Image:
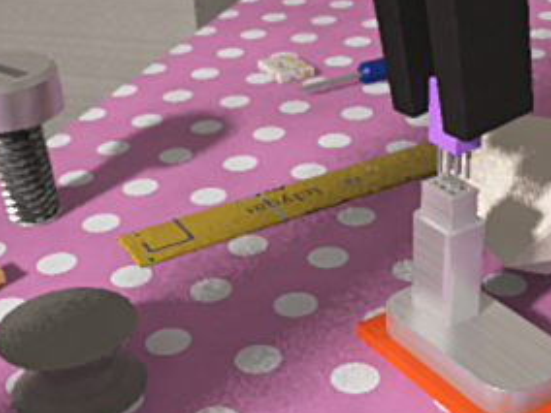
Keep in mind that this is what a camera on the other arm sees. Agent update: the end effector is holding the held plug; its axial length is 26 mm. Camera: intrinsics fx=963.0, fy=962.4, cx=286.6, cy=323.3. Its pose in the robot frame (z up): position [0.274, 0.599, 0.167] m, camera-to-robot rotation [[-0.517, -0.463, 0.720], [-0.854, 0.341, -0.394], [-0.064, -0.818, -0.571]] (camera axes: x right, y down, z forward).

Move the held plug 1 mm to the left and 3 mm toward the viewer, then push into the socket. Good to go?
Not yet. Turn the held plug 2° anticlockwise, as seen from its top. Then make that move, and slide it straight in.

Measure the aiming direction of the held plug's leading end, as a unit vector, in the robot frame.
[0.00, 0.00, -1.00]

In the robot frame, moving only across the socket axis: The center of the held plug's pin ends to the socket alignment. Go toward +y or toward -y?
+y

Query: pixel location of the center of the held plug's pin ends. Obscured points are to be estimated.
[453, 175]

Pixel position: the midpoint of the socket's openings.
[450, 184]

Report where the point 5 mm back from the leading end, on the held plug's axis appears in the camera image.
[454, 157]

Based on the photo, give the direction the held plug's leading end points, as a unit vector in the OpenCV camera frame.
[0.06, 0.82, 0.57]

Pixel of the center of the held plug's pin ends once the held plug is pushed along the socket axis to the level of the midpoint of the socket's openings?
[453, 180]
